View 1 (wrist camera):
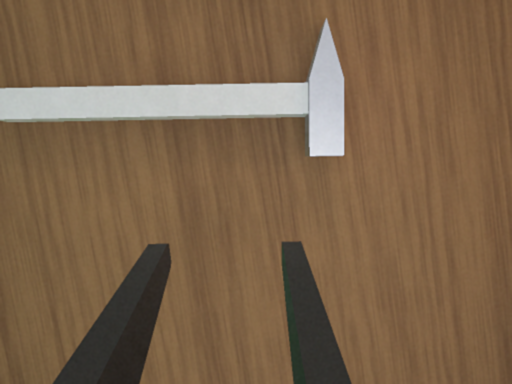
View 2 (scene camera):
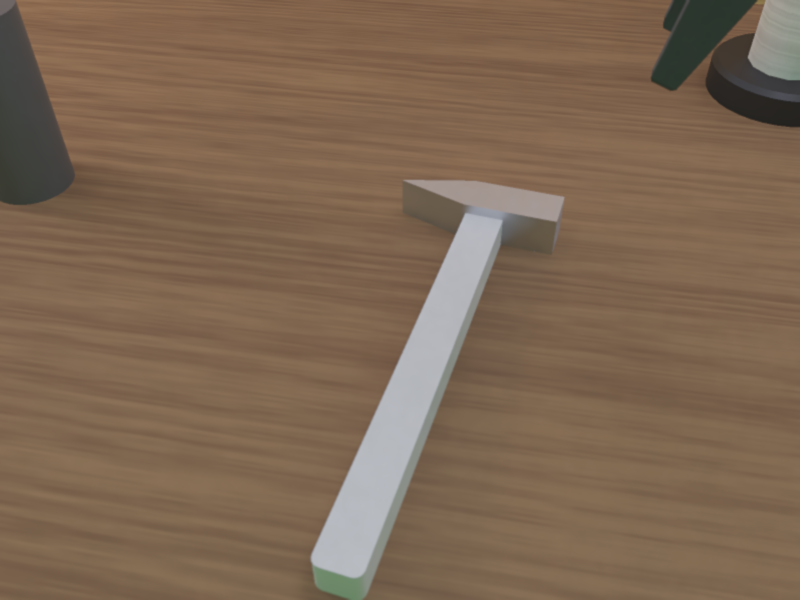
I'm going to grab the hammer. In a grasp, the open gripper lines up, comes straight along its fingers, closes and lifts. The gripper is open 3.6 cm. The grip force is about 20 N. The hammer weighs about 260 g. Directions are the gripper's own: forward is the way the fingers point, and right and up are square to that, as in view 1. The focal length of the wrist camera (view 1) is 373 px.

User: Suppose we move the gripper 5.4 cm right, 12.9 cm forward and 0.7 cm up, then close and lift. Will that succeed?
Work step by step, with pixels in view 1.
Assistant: Open fingertips: (295, 126) and (352, 126)
Their height above the table: 1.4 cm
Way in: clear.
The fingers overlap it by 0.9 cm from their tips.
Width at the pads: 2.0 cm
Once gripped, the pads press on it head-on.
Weight: about 260 g
Center of mass: (299, 103)
The pads can hold that.
Answer: Yes.
